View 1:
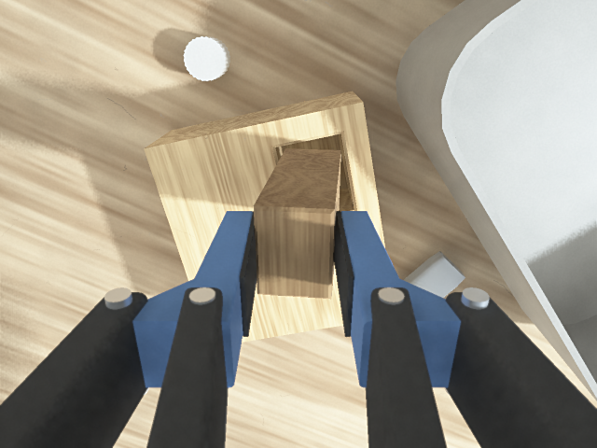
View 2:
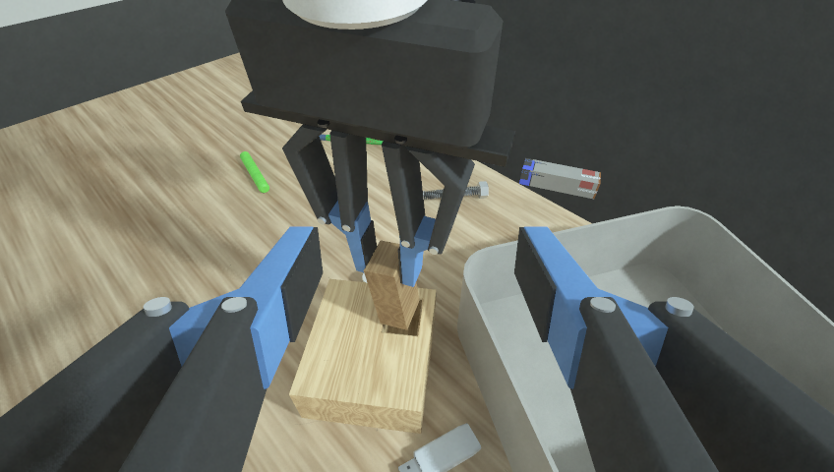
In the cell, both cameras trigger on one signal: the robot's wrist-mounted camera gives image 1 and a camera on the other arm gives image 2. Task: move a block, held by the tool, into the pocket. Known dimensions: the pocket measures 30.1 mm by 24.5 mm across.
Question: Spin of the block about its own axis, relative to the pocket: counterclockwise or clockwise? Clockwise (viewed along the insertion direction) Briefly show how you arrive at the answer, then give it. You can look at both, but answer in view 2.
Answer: Across its tip, its midline runs from (388, 309) to (412, 315)
Matched to the pocket, that would run from (387, 311) to (413, 312)
So it's rolled about 12° clockwise
Answer: Clockwise
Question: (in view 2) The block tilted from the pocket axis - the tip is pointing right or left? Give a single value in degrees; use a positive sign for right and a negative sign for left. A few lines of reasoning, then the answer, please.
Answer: Tip at (400, 312)
50 mm back along its center line: (389, 266)
If it were straight, that would be at (397, 266)
The difference has a component of 8.5 px left
At about 1.63 px/mm, that's 8.5 / 1.63 = 5.2 mm
Its back end leans asin(5.2 / 50) = 6° that way, so its tip points right
Answer: 6
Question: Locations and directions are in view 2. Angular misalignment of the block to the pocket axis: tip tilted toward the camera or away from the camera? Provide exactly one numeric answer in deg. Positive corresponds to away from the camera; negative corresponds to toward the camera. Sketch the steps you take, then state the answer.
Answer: If it were straight, the block would be seen about 34° from end-on
It's seen about 35° from end-on
Its back end leans 35 - 34 = 1° away from the camera, so its tip points toward the camera
Answer: -1
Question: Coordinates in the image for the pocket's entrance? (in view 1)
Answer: (315, 180)
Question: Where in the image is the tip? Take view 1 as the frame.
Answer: (312, 182)
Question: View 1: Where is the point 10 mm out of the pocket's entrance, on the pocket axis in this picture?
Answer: (316, 188)
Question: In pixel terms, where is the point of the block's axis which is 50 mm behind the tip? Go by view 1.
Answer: (297, 240)
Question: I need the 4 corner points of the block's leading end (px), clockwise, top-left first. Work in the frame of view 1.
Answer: (288, 150), (338, 151), (336, 213), (288, 211)
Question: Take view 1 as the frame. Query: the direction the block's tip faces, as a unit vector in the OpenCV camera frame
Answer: [0.12, -0.40, 0.91]
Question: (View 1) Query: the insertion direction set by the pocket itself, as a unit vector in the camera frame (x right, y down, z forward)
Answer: [0.01, -0.38, 0.93]
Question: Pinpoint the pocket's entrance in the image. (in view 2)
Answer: (402, 314)
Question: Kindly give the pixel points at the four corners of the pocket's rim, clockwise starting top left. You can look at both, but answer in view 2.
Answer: (388, 295), (422, 298), (416, 335), (381, 331)
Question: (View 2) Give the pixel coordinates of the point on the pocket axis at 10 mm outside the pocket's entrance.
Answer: (401, 306)
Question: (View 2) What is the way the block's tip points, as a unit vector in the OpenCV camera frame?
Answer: [0.11, 0.69, 0.72]
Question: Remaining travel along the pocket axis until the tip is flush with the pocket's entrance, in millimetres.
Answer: 2.5 mm
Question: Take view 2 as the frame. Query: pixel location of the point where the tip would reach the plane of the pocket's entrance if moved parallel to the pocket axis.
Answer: (400, 314)
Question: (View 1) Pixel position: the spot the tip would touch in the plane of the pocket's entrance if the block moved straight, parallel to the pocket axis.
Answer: (312, 180)
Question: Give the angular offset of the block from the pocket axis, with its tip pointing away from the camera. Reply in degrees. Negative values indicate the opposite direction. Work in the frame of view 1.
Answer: -1
